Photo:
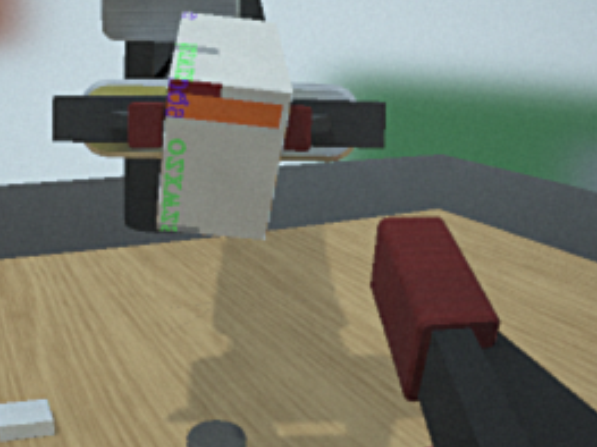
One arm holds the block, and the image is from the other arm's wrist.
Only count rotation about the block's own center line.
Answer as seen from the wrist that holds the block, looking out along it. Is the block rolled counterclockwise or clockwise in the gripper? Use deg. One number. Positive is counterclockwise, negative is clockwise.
6

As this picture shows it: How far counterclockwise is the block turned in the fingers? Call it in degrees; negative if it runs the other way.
-6

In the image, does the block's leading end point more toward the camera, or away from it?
toward

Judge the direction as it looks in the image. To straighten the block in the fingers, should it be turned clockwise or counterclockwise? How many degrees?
counterclockwise, 6°

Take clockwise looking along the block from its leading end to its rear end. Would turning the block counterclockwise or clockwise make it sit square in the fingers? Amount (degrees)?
counterclockwise, 6°
